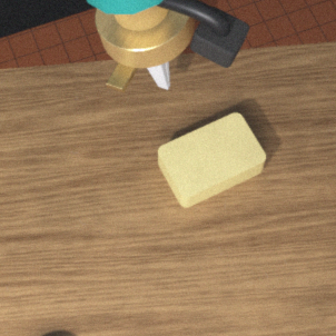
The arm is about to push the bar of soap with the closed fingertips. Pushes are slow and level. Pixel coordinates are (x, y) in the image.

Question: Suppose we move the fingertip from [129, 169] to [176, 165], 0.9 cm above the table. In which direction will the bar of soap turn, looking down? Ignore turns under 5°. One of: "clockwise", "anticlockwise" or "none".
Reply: none

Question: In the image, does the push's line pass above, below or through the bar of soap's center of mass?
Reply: Through it
